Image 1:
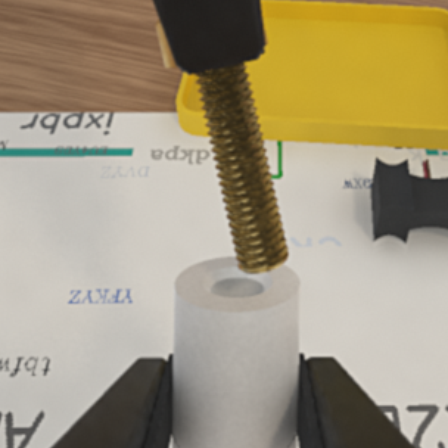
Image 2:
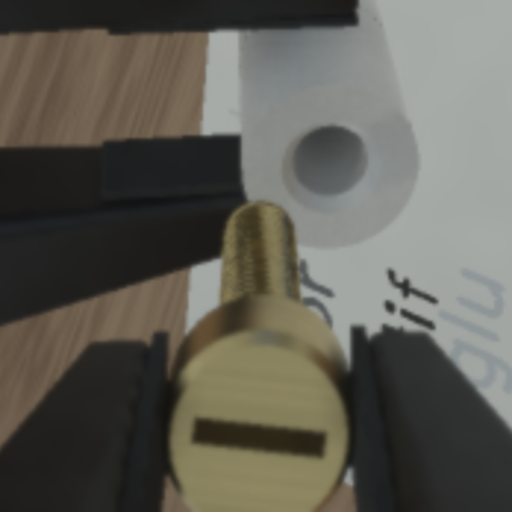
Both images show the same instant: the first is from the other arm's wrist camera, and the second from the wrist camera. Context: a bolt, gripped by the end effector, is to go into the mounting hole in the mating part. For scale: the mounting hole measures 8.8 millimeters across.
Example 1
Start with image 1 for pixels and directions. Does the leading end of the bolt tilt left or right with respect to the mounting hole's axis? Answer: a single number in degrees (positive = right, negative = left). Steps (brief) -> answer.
Leading end at [264, 261]
20 mm back along its center line: [234, 132]
If it were straight, that would be at [266, 127]
The difference has a component of 31.6 px left
At about 6.81 px/mm, that's 31.6 / 6.81 = 4.6 mm
Its rear end leans asin(4.6 / 20) = 13° that way, so its leading end points right
Answer: 13
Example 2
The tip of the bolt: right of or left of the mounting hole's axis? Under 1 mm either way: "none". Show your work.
Leading end at [264, 261], mounting hole at [237, 281]
Gap along the axis ≈ 6.7 mm
Pushed straight in, it lands at [263, 305]
Its miss has a component of 25.9 px right
Scale that way ≈ 6.42 px/mm
Offset = 25.9 / 6.42 = 4.0 mm
Answer: Right
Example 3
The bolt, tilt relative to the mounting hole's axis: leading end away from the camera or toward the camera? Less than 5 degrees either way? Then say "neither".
neither
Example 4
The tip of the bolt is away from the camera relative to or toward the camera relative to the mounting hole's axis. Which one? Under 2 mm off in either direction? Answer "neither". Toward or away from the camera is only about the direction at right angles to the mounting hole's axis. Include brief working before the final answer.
Image 1: leading end at [264, 261], mounting hole at [237, 281]
Image 2: leading end at [260, 236], mounting hole at [331, 167]
Let g be the gap along the axis, d the offset away from image 1's camera, and s the offset to the right in image 1
s ≈ 4.0 mm
In image 1 it looks 2.7 mm out along the axis: 0.91 g + 0.41 d - 0.01 s = 2.7
In image 2 it looks -8.8 mm across the axis (right is positive): 0.98 d - 0.21 s = -8.8
Solving: g = 6.7 mm, d = -8.1 mm
Answer: Toward
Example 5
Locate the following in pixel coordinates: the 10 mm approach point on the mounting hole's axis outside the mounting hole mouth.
[238, 220]
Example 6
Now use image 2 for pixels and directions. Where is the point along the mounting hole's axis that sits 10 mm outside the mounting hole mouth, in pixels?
[339, 221]
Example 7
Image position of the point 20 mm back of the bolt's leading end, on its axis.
[259, 323]
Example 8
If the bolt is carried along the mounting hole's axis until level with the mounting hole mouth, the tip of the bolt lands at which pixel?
[258, 199]
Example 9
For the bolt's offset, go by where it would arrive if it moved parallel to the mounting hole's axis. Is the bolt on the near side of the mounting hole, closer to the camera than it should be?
No
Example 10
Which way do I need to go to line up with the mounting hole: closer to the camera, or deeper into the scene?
Closer to the camera.
